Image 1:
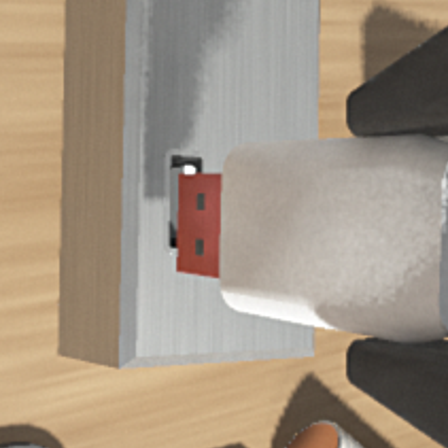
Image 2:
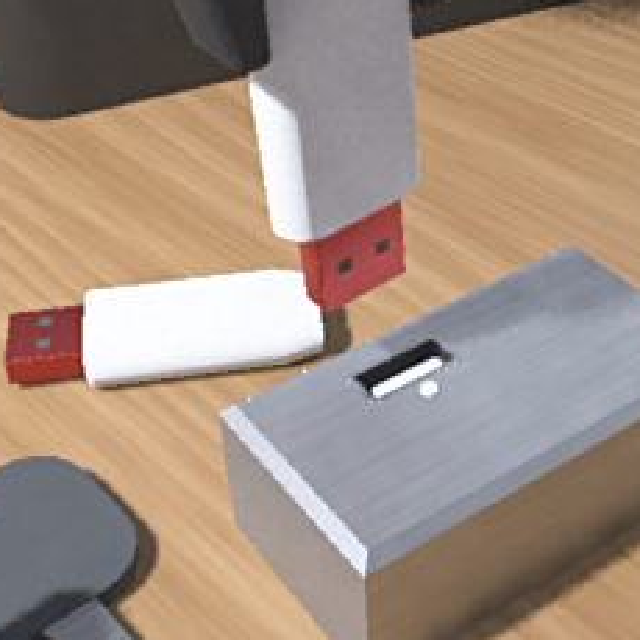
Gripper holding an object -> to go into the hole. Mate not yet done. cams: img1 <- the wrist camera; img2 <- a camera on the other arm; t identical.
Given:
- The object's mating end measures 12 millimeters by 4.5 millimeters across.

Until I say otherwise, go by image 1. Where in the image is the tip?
[193, 222]
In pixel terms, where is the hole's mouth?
[185, 202]
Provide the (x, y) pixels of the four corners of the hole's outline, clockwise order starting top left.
[170, 154], [202, 157], [201, 248], [168, 248]
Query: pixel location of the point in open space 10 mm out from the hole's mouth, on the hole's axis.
[224, 199]
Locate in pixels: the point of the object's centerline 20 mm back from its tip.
[286, 229]
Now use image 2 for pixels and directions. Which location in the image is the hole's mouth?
[403, 367]
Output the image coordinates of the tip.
[356, 285]
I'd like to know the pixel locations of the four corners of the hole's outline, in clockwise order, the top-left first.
[351, 377], [431, 338], [455, 358], [374, 398]
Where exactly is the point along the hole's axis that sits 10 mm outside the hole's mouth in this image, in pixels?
[402, 304]
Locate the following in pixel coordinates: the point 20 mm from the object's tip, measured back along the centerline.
[341, 144]
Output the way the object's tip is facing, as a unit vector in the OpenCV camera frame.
[0.08, 0.76, 0.65]
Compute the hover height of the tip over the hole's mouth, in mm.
11.2
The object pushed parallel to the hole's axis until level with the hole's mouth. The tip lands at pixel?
[359, 356]
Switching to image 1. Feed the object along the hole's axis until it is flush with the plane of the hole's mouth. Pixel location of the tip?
[150, 224]
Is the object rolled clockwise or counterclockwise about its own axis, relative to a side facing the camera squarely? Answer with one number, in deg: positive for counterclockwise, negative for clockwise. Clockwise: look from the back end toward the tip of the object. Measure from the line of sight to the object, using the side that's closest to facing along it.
3
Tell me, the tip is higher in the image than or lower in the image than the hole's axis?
Lower
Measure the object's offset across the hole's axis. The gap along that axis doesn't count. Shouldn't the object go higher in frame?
Yes
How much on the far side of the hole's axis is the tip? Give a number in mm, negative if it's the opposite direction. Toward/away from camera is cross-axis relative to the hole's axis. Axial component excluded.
-5.3
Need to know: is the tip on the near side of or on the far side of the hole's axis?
Near side
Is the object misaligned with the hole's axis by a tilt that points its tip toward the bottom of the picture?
No
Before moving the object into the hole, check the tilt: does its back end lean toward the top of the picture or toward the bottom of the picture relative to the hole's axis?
Down
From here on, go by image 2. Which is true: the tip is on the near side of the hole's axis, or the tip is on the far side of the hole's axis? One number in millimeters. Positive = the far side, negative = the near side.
2.5
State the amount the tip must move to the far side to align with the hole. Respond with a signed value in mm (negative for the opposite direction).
-2.5
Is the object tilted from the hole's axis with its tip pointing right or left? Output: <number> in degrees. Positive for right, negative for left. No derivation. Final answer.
2
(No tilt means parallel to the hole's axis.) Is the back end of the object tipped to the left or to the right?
left
